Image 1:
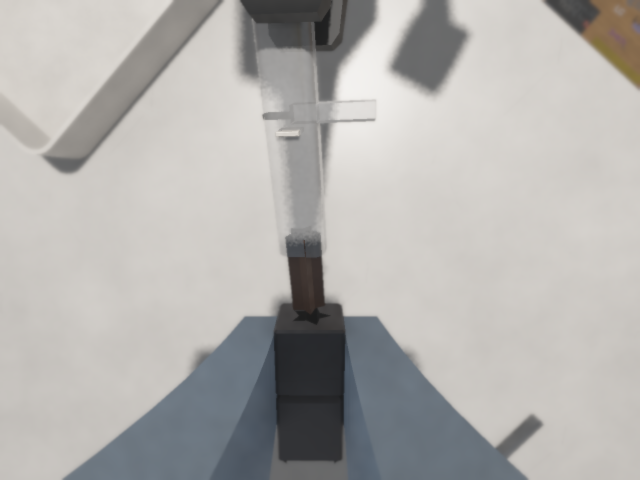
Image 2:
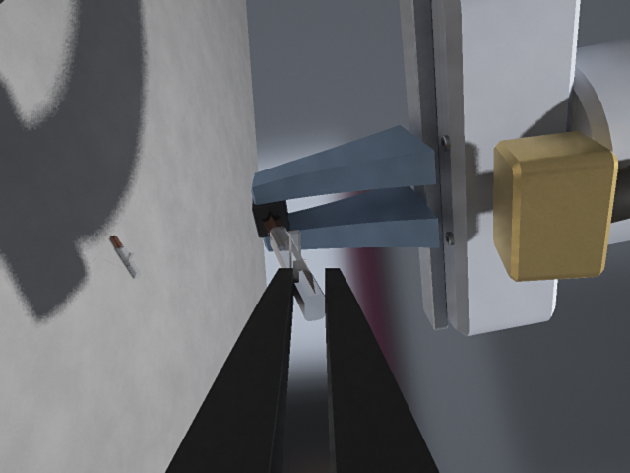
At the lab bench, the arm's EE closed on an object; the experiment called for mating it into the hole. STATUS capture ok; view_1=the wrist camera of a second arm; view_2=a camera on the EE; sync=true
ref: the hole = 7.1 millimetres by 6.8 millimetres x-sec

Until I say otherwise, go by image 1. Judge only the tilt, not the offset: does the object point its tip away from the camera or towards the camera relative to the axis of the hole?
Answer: away
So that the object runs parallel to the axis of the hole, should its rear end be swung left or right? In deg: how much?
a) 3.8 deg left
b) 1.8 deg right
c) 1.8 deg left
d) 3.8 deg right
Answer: d
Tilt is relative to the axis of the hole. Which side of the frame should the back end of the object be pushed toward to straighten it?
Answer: Right
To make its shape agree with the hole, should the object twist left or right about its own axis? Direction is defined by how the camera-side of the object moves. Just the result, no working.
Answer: right
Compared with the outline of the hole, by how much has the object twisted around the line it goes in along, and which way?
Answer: Clockwise, 9.7°.
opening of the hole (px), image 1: [310, 315]
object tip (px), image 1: [308, 305]
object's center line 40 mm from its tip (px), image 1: [286, 54]
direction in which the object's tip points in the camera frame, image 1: [0.06, 0.90, 0.43]
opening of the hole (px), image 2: [271, 220]
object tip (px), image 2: [271, 223]
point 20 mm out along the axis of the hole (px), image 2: [272, 245]
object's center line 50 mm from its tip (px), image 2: [314, 305]
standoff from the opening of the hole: 1.9 mm
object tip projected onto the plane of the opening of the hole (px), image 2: [271, 221]
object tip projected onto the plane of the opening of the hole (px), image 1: [308, 315]
